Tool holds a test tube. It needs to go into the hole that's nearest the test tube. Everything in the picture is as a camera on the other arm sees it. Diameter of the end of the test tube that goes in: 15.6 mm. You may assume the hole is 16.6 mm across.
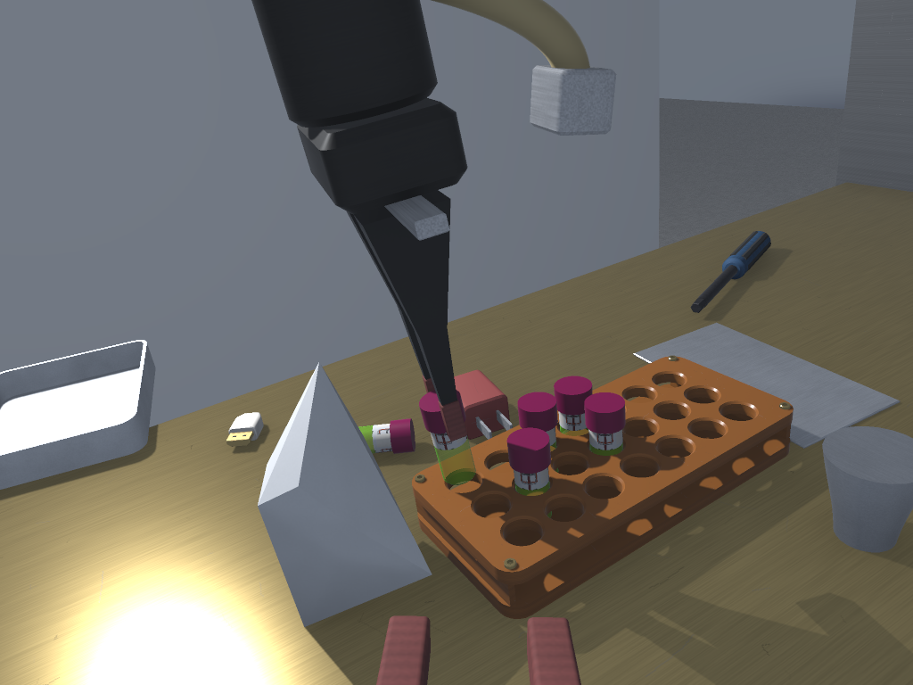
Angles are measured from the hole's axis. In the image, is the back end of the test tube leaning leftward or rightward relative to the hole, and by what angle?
Leftward, 5°
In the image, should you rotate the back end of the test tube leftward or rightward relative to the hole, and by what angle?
Rightward, 5°
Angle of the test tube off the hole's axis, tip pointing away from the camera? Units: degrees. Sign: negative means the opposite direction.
1
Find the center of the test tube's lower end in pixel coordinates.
(459, 475)
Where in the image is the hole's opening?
(464, 480)
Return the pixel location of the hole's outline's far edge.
(462, 469)
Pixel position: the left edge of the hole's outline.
(446, 483)
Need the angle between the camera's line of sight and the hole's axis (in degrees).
53
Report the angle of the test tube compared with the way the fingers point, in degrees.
0
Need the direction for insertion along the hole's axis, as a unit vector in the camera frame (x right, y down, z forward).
[0.12, 0.89, 0.43]
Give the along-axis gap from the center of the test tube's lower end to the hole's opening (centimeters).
0.4
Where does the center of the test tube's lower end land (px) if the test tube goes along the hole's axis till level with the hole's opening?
(460, 481)
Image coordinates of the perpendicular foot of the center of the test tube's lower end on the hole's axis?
(463, 474)
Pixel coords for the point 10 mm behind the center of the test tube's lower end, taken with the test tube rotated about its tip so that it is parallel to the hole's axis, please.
(457, 457)
